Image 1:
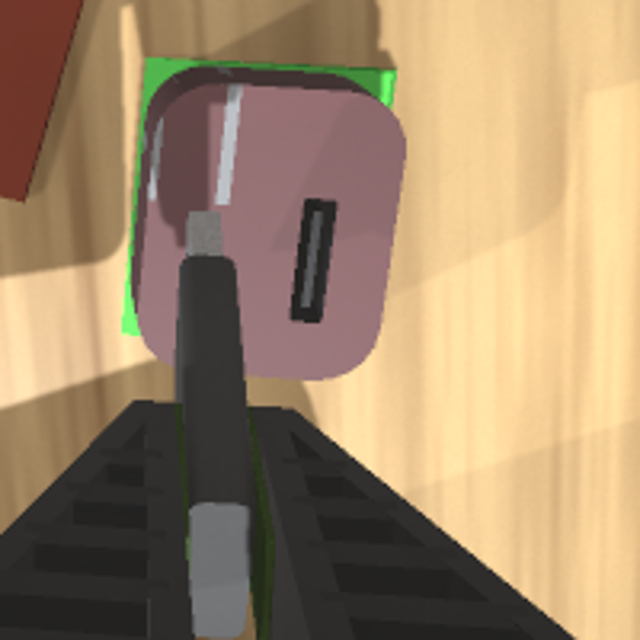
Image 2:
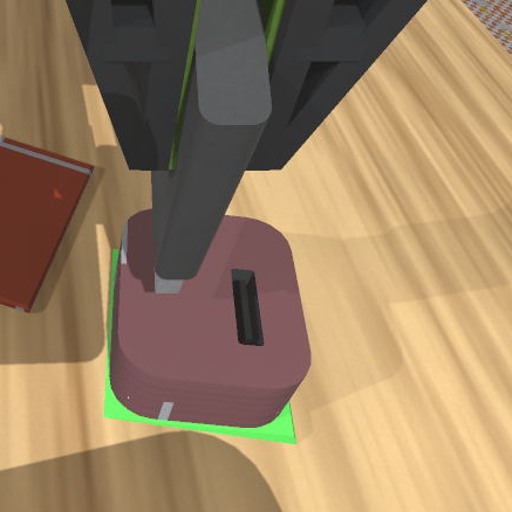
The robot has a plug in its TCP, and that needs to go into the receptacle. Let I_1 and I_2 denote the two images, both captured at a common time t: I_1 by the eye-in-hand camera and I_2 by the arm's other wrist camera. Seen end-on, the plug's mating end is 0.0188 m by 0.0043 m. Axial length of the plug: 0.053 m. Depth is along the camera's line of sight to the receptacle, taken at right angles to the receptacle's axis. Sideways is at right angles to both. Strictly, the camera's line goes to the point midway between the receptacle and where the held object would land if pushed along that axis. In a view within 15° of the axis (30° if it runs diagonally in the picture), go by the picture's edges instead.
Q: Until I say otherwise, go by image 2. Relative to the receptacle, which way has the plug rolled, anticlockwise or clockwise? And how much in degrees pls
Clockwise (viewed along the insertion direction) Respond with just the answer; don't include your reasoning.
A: 5° anticlockwise
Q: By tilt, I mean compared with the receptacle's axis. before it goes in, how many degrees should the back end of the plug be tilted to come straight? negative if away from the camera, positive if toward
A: -21°
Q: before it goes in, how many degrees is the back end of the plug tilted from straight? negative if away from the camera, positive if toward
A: +21°
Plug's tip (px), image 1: (200,263)
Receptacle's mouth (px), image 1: (313,261)
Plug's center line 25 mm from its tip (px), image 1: (207,390)
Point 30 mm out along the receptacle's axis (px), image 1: (363,338)
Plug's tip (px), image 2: (165,245)
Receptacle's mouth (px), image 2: (246,305)
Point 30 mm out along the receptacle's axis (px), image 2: (301,185)
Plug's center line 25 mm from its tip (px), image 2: (186,173)
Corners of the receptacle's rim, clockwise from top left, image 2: (230,268), (254,270), (264,346), (238,344)
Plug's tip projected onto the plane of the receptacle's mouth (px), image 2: (154,287)
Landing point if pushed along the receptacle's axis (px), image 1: (190,238)
